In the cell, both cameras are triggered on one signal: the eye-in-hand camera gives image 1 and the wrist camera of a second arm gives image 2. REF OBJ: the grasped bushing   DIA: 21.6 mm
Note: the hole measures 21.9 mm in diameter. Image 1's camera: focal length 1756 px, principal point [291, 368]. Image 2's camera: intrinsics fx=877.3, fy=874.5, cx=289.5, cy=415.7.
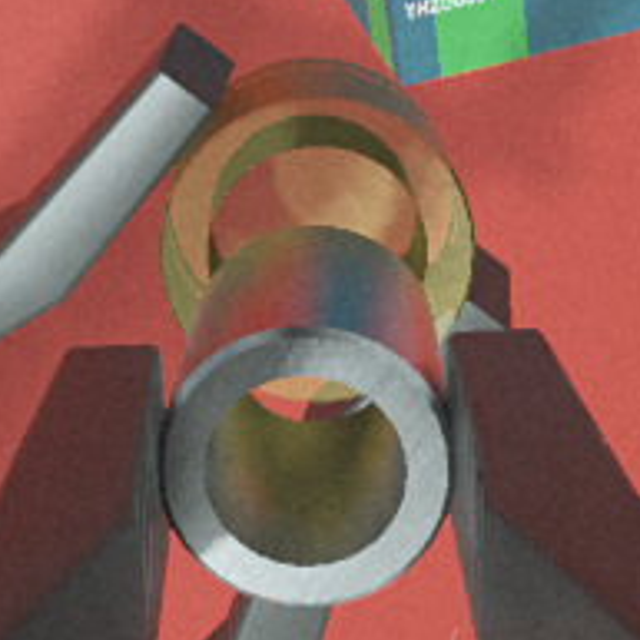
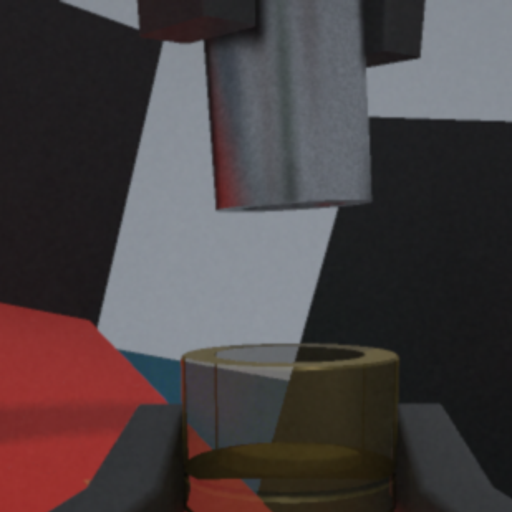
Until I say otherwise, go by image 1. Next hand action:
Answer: Swing the grasped bushing's rear end 3° right and 2° to the far side, pivoting on its leading end. Move the grasped bushing 1 mm right and 2 mm to the near side. Then guide it straight in.

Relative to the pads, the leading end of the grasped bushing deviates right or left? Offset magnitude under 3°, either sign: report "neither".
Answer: neither
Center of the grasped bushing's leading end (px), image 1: [314, 344]
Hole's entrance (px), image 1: [317, 255]
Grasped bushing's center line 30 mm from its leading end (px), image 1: [305, 467]
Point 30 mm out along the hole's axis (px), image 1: [328, 357]
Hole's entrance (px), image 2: [289, 353]
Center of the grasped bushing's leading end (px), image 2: [293, 206]
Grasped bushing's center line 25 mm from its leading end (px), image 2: [282, 14]
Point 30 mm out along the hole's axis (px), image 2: [289, 139]
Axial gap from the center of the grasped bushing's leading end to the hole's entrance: 21 mm
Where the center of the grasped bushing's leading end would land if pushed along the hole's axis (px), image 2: [293, 355]
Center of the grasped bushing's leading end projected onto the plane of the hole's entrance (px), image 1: [308, 275]
